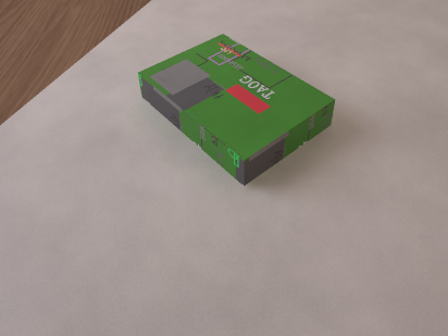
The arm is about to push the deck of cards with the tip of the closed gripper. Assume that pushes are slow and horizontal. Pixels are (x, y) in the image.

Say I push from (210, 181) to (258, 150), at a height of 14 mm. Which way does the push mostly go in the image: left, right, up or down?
right

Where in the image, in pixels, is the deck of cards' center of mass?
(231, 98)

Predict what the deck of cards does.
It slides, and turns counterclockwise by about 10° (seen from above).
